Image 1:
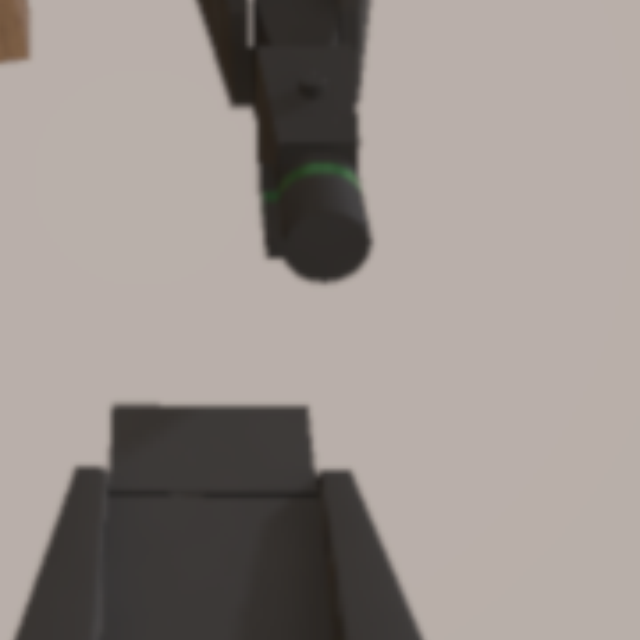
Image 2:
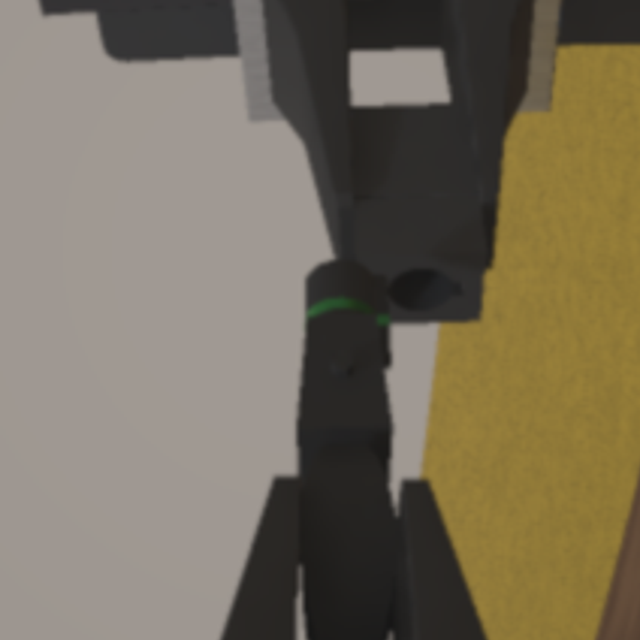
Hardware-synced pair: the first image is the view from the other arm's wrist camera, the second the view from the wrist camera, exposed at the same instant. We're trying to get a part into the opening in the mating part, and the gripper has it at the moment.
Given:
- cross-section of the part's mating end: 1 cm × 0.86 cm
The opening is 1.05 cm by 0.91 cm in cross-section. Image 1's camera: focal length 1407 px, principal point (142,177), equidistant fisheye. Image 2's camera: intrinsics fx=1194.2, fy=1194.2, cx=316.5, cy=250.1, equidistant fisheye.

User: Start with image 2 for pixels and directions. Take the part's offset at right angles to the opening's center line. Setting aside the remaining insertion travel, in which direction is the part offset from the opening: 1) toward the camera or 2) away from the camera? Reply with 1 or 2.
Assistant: 1
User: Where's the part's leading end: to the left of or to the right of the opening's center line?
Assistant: Left
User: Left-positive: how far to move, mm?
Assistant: -10.4 mm
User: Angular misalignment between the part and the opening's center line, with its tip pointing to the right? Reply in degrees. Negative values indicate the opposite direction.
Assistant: 0
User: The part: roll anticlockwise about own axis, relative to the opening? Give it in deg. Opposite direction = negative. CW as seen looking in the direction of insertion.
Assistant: -2
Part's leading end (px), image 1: (326,248)
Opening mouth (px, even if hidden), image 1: (207,463)
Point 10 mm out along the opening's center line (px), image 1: (205,390)
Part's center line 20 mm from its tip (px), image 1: (308,132)
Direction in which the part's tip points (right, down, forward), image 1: [-0.01, 0.56, -0.83]
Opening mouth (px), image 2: (420,290)
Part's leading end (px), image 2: (339,281)
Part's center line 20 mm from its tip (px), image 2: (343,417)
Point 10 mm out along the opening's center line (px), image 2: (425,347)
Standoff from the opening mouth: 11.9 mm
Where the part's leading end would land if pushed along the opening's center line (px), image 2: (338,211)
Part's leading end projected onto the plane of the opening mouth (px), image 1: (339,332)
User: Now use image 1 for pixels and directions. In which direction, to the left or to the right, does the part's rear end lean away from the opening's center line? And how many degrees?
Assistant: 0°
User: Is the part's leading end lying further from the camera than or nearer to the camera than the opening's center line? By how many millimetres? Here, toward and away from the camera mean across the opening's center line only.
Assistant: Nearer, 14.6 mm
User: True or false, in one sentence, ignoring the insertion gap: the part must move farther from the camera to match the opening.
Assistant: True, it must move farther from the camera.
